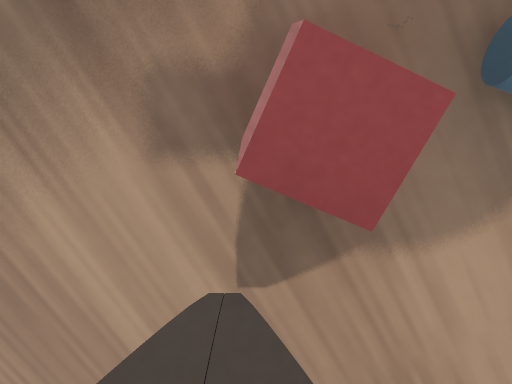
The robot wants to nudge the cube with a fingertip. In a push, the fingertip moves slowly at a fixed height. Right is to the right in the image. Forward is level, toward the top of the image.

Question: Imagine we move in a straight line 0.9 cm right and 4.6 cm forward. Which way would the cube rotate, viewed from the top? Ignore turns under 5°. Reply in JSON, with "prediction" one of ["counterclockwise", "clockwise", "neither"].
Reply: {"prediction": "clockwise"}

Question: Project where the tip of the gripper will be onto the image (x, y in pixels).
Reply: (262, 138)

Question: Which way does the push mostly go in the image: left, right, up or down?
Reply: up

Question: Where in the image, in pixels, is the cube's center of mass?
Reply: (328, 119)
